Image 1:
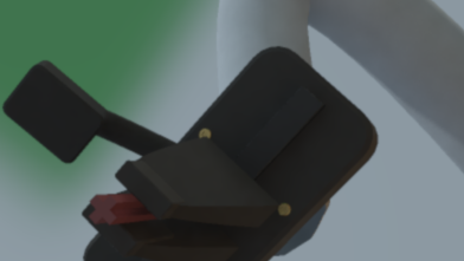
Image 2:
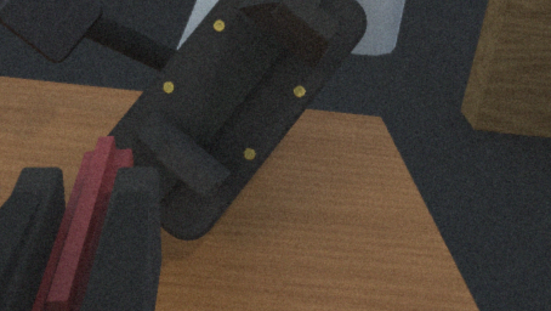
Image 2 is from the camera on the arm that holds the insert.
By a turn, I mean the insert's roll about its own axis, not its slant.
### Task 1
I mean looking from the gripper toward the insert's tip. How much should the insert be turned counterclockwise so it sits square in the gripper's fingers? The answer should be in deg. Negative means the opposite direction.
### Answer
-4.0
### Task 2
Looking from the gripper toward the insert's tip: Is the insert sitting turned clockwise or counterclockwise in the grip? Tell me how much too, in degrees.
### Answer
4.0° counterclockwise
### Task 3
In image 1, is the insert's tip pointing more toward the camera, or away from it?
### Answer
Toward
